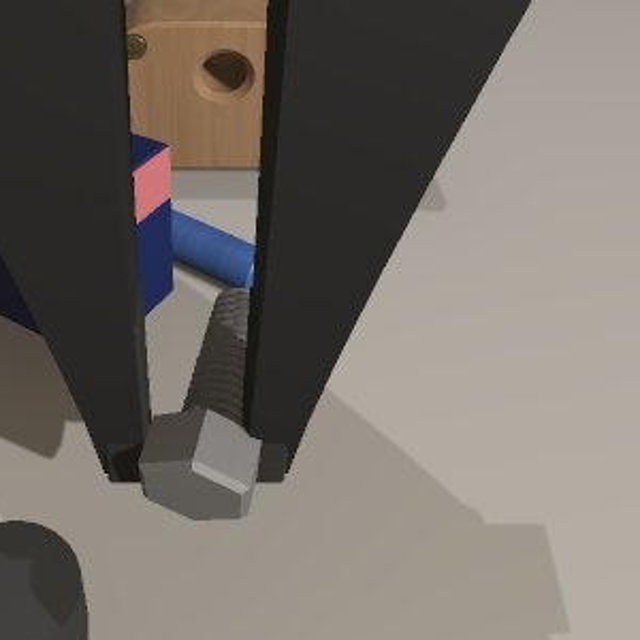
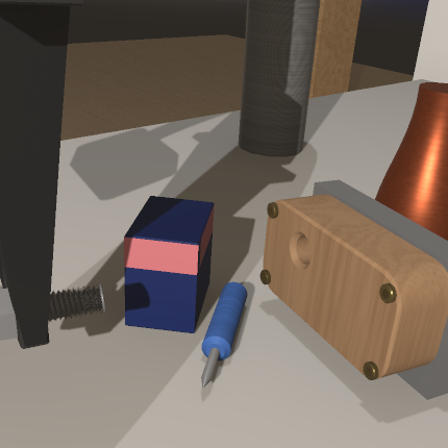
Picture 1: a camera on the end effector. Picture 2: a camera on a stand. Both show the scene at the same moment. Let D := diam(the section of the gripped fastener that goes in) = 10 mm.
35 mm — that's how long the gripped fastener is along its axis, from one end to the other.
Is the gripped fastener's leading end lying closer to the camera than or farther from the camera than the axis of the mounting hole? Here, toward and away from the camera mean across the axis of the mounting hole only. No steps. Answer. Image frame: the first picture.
farther
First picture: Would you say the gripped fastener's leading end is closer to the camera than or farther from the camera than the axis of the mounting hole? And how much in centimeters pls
0.43 cm farther
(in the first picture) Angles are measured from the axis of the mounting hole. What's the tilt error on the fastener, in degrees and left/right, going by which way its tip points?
14.2° right
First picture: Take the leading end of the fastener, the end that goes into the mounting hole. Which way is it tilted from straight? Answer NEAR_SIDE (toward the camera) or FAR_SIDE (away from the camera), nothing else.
NEAR_SIDE
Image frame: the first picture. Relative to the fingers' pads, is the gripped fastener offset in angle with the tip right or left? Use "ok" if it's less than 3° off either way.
right
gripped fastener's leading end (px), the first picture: (244, 306)
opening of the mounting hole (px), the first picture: (223, 76)
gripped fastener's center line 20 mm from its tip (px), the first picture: (216, 407)
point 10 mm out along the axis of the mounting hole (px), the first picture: (225, 95)
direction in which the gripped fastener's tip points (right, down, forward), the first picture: [0.24, -0.86, 0.45]
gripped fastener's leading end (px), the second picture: (104, 297)
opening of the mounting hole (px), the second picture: (300, 250)
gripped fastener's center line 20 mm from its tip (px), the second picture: (40, 308)
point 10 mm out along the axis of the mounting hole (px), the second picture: (277, 254)
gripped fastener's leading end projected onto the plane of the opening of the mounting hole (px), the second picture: (300, 262)
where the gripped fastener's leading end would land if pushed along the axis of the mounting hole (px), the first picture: (229, 92)
